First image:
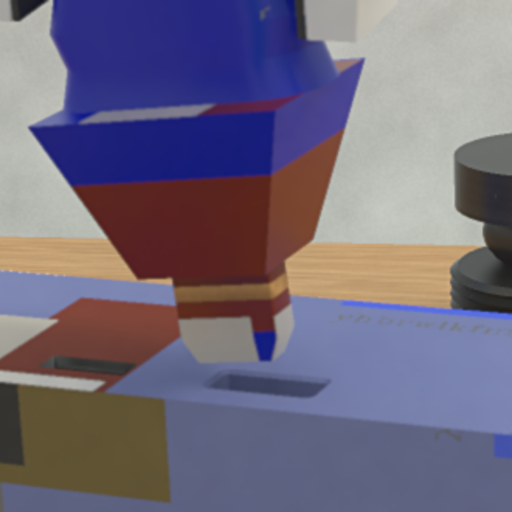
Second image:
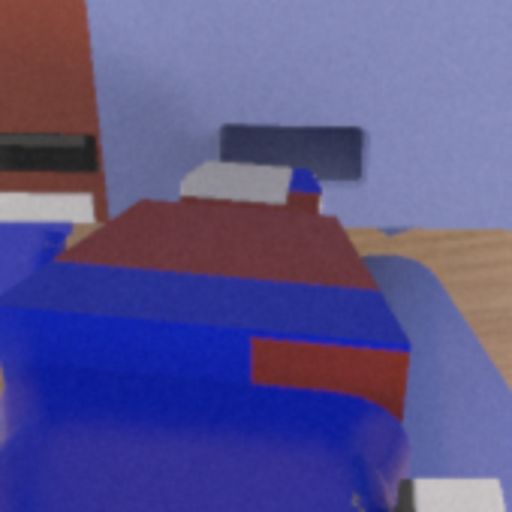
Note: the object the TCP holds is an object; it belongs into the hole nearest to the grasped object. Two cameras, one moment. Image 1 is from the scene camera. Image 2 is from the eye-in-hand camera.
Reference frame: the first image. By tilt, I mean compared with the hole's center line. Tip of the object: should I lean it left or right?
Left.
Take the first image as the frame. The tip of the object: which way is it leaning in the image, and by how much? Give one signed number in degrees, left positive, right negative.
-6°
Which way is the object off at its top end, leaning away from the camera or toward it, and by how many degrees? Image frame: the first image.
Away from the camera, 3°
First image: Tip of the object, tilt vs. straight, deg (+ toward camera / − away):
3°
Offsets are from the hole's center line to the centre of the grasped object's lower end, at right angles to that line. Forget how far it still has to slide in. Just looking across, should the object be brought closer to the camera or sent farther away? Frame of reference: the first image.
closer
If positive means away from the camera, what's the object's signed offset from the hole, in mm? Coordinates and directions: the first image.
+1 mm
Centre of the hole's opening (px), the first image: [266, 383]
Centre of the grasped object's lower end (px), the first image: [241, 356]
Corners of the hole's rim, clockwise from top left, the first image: [203, 386], [225, 369], [329, 380], [309, 397]
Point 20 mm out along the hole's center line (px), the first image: [259, 228]
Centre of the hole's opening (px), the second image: [290, 157]
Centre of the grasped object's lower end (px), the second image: [258, 183]
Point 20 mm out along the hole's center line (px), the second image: [288, 303]
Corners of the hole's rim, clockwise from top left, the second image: [216, 128], [365, 130], [361, 184], [218, 182]
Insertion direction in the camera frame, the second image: [0.01, -0.80, 0.60]
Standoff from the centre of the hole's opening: 3 mm
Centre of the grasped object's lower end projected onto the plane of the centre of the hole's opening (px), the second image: [259, 160]
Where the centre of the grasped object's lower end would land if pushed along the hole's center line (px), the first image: [243, 382]
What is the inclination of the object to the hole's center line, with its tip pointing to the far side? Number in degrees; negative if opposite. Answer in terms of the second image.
0
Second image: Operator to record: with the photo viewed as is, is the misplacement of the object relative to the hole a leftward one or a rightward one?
Leftward
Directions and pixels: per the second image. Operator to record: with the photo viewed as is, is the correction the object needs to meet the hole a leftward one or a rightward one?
Rightward
